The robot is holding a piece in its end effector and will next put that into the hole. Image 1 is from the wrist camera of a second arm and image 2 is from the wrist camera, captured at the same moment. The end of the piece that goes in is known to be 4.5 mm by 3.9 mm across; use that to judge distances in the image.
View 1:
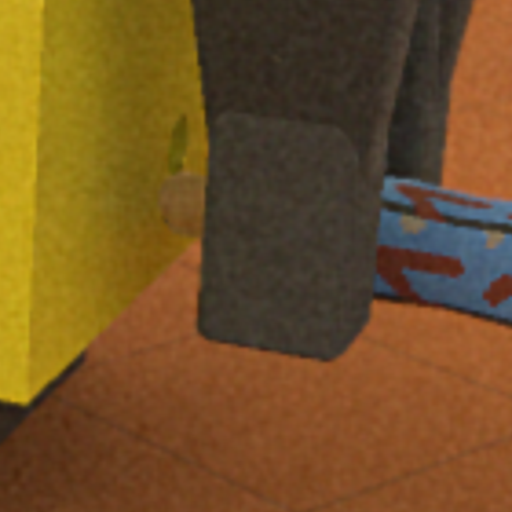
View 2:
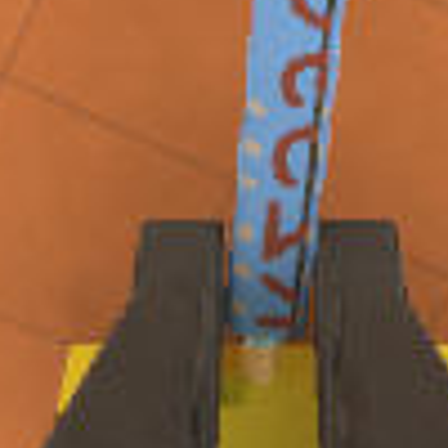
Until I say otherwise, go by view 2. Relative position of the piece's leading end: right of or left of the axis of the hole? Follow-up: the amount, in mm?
Right, 3.1 mm
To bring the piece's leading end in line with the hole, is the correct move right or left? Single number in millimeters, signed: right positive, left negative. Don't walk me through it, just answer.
-3.1
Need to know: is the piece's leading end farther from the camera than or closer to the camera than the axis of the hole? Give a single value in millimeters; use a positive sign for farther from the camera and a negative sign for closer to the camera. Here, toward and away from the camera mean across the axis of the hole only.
2.7
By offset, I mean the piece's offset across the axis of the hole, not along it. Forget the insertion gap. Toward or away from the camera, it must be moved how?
Toward the camera
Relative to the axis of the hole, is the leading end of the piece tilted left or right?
Left
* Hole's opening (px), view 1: [178, 146]
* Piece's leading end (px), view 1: [166, 195]
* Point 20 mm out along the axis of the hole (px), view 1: [450, 187]
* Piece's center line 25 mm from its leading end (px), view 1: [502, 261]
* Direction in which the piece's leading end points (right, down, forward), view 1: [-0.87, -0.21, 0.45]
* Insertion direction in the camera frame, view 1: [-0.91, -0.18, 0.37]
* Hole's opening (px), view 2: [230, 393]
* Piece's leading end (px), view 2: [258, 376]
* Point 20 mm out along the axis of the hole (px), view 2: [228, 231]
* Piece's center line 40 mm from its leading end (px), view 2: [295, 36]
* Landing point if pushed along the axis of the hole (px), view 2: [258, 378]
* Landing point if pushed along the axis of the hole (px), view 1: [162, 195]
